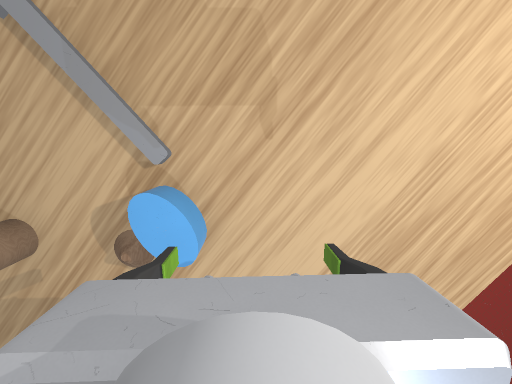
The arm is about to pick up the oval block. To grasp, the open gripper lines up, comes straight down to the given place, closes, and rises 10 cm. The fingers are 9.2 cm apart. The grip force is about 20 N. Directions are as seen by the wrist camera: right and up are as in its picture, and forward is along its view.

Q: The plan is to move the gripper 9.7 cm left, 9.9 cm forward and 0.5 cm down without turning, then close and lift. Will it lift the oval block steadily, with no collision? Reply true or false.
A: true

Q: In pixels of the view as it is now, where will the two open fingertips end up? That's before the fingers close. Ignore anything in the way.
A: [121, 232] and [206, 231]

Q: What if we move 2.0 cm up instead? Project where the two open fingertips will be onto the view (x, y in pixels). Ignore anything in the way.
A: [178, 223] and [323, 221]
